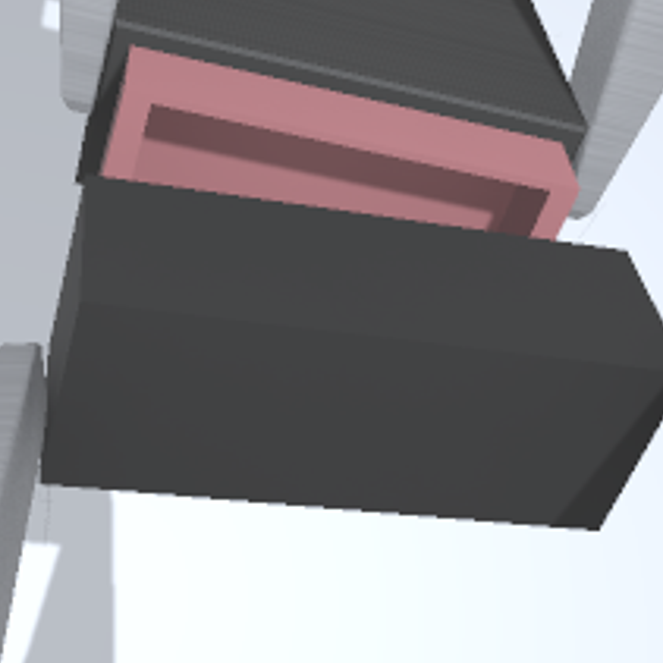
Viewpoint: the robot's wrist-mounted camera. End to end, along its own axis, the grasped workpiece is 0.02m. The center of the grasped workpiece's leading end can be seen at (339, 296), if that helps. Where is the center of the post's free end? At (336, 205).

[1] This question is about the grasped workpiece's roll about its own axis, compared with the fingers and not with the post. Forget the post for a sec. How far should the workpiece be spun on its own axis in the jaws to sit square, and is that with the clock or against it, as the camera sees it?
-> 14 degrees against the clock
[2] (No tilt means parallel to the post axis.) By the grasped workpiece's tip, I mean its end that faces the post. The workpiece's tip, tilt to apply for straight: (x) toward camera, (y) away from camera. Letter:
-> y
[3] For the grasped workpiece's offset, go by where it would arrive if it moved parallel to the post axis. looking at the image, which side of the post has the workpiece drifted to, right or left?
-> left
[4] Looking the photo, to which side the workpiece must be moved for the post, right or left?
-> Right
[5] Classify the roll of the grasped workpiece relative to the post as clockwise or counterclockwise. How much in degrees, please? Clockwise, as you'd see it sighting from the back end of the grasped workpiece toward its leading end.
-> Counterclockwise, 1 deg
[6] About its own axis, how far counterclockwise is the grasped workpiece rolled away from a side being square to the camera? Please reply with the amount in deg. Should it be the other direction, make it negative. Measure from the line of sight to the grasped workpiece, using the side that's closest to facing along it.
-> -25
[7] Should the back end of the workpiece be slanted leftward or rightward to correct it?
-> It should be slanted leftward.
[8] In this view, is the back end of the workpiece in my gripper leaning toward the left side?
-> No
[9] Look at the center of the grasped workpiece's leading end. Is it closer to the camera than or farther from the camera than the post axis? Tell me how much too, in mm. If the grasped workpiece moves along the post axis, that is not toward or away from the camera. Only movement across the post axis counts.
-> Farther, 2.3 mm
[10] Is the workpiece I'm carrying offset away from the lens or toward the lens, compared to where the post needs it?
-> It's offset away from the lens.
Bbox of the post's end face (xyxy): [91, 88, 580, 308]
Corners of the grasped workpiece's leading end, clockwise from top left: (85, 172), (625, 248), (549, 400), (48, 345)
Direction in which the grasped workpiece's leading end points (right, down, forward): [-0.11, -0.55, 0.83]
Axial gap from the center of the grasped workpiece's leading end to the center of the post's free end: 14.6 mm
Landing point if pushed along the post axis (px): (331, 221)
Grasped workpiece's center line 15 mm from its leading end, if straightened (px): (348, 389)
